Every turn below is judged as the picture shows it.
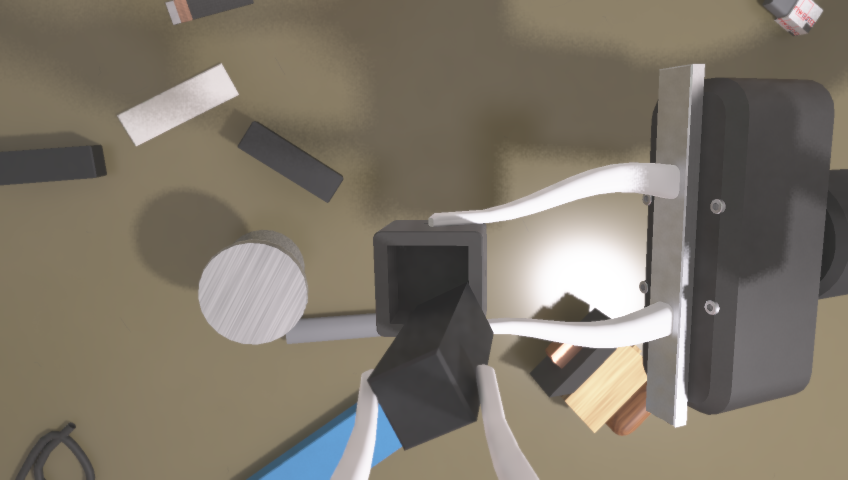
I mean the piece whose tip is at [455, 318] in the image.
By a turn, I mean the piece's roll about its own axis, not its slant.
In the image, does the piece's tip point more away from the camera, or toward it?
away
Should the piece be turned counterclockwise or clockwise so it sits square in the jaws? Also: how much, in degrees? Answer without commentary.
25.6° clockwise
